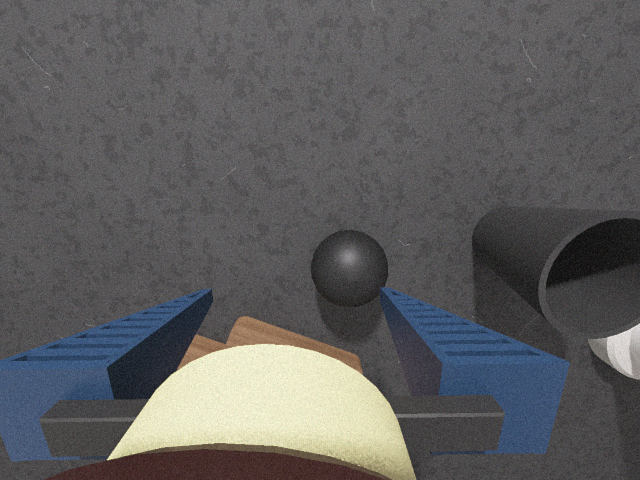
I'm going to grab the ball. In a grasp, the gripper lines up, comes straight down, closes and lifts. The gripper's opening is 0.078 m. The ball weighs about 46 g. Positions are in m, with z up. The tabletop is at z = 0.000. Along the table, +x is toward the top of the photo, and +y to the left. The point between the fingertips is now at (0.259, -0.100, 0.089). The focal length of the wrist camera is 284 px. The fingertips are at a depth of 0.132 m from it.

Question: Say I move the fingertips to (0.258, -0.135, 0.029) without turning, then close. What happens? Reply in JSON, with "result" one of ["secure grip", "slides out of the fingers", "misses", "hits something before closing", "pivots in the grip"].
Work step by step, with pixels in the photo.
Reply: Open fingertips: (297, 256) and (412, 255)
Their height above the table: 0.029 m
Way in: clear.
The fingers overlap it by 0.023 m from their tips.
Width at the pads: 0.050 m
Once gripped, the pads press on it about 20° from head-on.
Weight: about 46 g
Center of mass: (349, 268), 0.010 m horizontally from the middle of where it's gripped
The pads can hold that.
Answer: {"result": "secure grip"}
